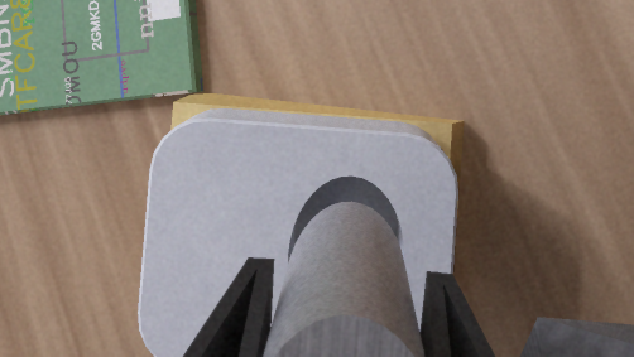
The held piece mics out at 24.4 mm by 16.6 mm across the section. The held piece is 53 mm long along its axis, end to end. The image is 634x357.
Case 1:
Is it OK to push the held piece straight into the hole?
Yes. It's lined up and straight, so push it straight in.
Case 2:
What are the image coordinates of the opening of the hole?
(345, 259)
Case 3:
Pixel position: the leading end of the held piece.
(345, 291)
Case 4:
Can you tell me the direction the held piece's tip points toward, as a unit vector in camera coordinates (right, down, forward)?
[0.02, 0.04, 1.00]
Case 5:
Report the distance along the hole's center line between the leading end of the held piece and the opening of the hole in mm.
Unclear when looking along the axis: roughly 13 to 30 mm. A side view would settle it.
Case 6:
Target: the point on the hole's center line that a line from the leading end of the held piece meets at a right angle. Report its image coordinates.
(345, 291)
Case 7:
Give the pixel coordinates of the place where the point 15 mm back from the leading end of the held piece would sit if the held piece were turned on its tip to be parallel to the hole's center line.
(345, 325)
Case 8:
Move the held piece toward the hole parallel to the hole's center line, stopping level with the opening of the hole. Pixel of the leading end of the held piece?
(345, 259)
